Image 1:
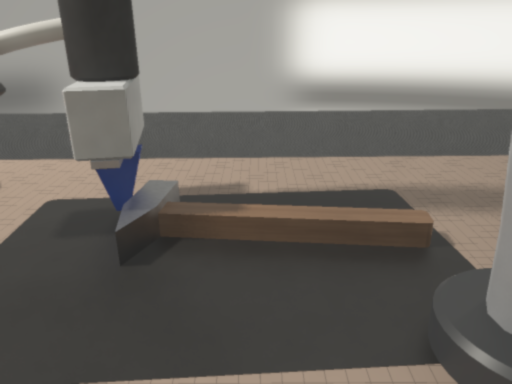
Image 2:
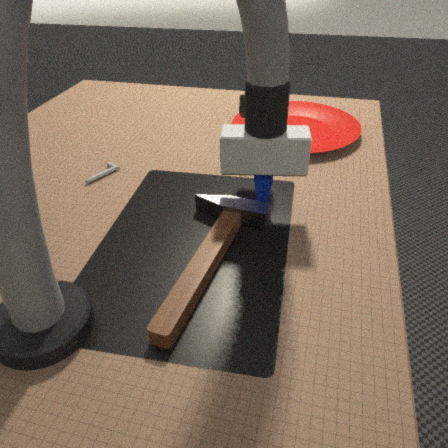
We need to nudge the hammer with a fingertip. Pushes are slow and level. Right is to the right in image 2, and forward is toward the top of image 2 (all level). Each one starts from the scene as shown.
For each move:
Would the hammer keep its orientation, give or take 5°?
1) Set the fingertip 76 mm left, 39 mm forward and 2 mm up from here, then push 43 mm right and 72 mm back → Yes
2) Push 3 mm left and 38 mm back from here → No
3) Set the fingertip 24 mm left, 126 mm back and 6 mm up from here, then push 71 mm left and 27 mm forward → No
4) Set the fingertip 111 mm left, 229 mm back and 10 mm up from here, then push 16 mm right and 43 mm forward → Yes
